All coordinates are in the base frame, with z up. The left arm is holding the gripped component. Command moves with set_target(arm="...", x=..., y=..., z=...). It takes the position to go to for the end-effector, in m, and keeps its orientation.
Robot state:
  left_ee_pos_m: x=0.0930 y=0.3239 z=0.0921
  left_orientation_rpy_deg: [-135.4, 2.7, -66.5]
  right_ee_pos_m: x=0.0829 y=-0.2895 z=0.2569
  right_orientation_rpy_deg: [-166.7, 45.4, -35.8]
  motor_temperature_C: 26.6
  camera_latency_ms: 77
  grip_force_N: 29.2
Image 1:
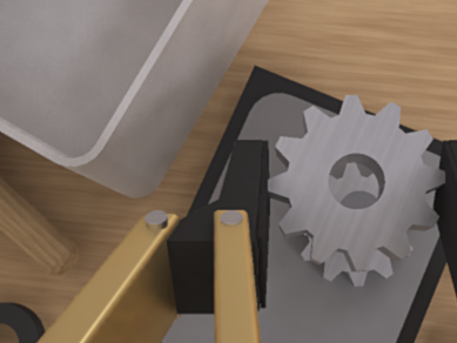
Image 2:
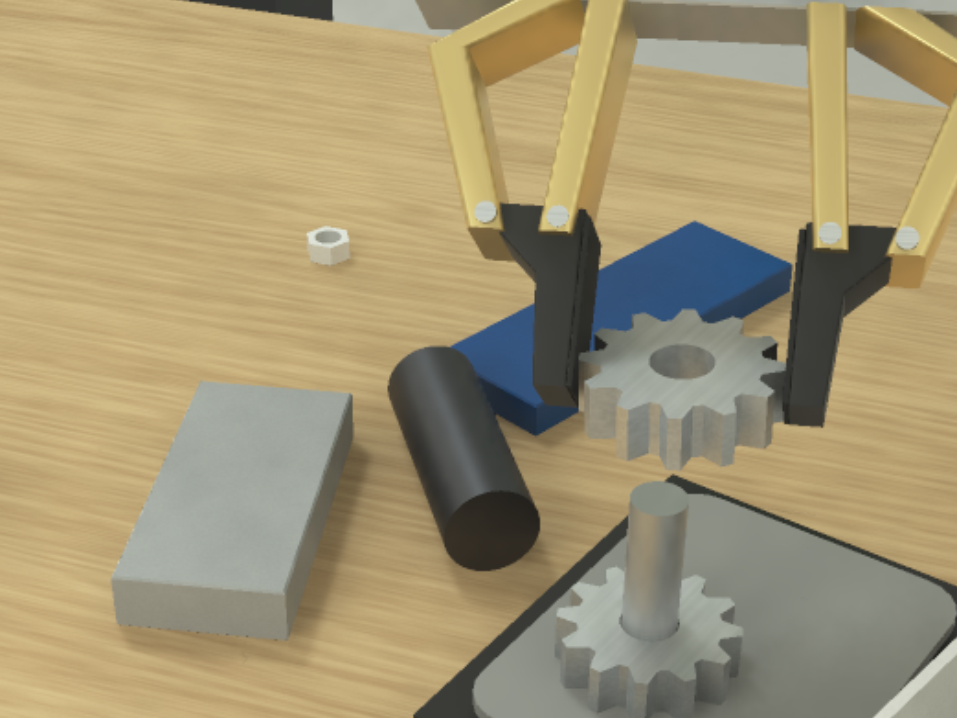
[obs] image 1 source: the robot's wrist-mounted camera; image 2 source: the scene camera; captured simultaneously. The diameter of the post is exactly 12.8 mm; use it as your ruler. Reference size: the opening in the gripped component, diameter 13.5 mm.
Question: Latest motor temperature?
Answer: 26.6 C
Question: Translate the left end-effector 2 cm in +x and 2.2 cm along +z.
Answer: set_target(arm="left", x=0.1130, y=0.3239, z=0.1141)
